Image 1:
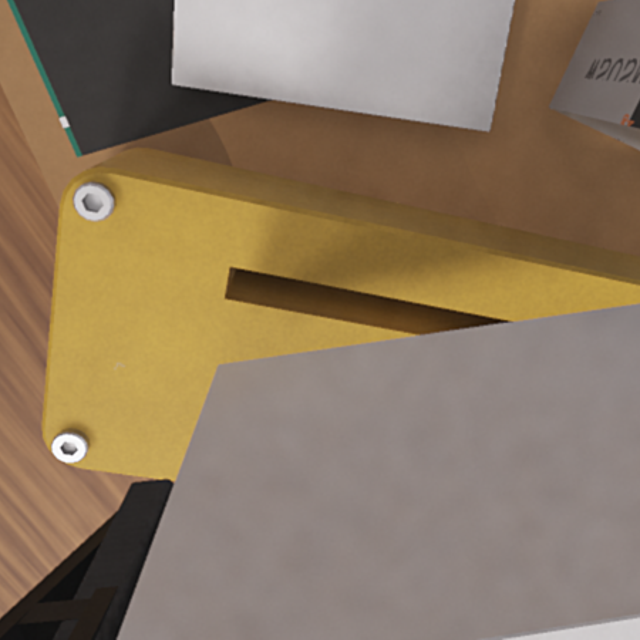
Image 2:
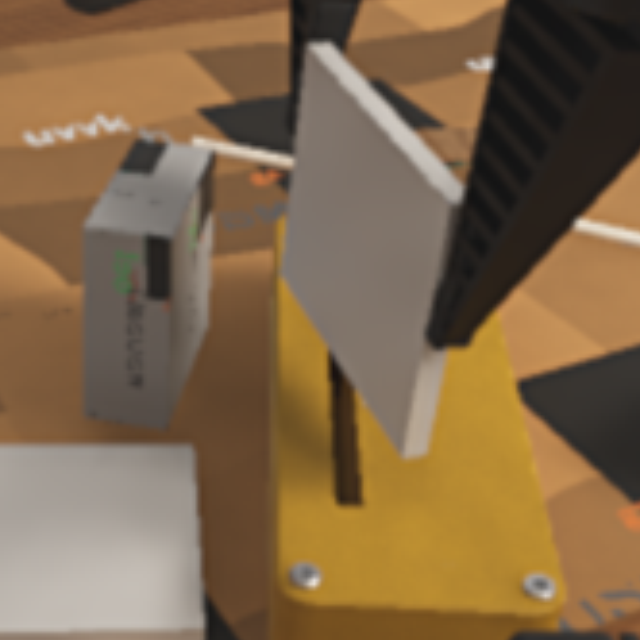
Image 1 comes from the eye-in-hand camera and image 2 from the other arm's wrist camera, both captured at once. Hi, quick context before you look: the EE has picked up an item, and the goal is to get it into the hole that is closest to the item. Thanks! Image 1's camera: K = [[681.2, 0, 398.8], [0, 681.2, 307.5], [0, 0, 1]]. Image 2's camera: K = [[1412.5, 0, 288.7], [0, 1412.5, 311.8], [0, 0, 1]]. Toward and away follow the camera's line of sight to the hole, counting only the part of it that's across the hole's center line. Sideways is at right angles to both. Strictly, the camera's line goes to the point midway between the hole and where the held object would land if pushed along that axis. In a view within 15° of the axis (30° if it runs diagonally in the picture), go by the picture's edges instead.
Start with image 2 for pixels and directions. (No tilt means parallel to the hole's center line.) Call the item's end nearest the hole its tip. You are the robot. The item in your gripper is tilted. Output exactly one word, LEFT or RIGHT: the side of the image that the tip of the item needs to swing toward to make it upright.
RIGHT
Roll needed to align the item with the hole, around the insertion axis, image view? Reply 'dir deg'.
cw 21
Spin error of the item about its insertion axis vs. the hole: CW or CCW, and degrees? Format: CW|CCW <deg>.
CCW 21
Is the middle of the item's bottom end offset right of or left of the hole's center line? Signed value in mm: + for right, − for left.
-0.3
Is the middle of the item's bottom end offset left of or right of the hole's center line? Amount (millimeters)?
Left, 0.3 mm
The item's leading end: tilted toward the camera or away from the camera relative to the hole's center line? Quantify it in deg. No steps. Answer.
Away, 1 degree
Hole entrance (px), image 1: (426, 320)
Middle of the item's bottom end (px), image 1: (438, 347)
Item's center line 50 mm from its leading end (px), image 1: (511, 582)
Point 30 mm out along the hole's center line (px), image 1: (458, 402)
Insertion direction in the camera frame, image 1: [-0.11, -0.35, 0.93]
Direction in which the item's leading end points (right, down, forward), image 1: [-0.08, -0.37, 0.92]
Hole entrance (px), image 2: (342, 403)
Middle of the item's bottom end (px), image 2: (346, 358)
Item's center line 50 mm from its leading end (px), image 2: (378, 152)
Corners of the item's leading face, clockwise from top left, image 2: (279, 275), (300, 272), (426, 455), (402, 459)
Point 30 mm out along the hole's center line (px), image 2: (356, 288)
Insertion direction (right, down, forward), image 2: [-0.07, 0.84, 0.54]
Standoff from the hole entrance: 12.3 mm
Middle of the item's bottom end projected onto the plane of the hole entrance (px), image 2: (341, 403)
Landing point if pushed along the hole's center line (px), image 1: (426, 319)
